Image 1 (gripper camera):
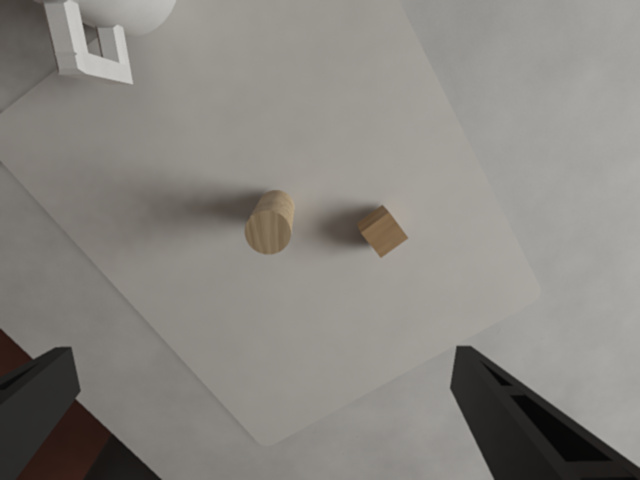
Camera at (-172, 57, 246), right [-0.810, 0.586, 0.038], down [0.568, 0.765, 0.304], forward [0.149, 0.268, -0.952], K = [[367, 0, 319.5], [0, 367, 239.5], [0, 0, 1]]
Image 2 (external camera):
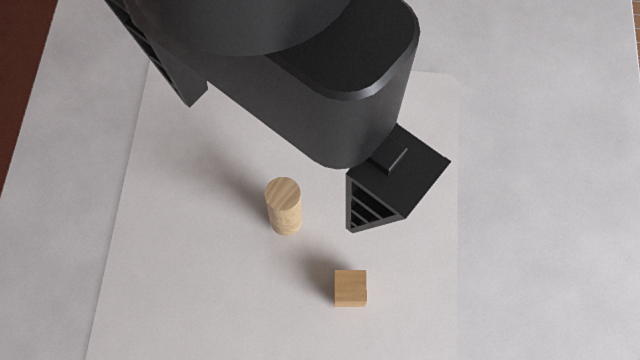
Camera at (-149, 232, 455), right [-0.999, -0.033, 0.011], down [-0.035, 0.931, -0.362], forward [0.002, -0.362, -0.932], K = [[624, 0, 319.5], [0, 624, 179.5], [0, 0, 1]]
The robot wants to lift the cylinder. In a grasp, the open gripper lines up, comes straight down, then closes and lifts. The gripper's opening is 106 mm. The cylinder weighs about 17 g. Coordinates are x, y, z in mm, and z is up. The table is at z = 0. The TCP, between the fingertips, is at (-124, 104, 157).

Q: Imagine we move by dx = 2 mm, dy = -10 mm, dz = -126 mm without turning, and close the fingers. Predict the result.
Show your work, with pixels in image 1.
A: Open fingertips: (186, 224) and (362, 226)
Their height above the table: 31 mm
Way in: clear.
The fingers overlap it by 30 mm from their tips.
Width at the pads: 23 mm
Once gripped, the pads press on it head-on.
Weight: about 17 g
Center of mass: (272, 218), 5 mm horizontally from the middle of where it's gripped
The pads can hold that.
Answer: It's held firmly, and lifts cleanly.

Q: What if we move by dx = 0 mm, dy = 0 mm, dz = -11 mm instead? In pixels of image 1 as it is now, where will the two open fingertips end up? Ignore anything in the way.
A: (98, 345) and (439, 344)

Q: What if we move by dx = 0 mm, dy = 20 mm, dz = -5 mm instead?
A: (136, 404) and (478, 400)

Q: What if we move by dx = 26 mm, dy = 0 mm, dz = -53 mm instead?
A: (106, 321) and (355, 321)

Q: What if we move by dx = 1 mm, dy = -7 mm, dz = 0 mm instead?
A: (55, 353) and (439, 351)
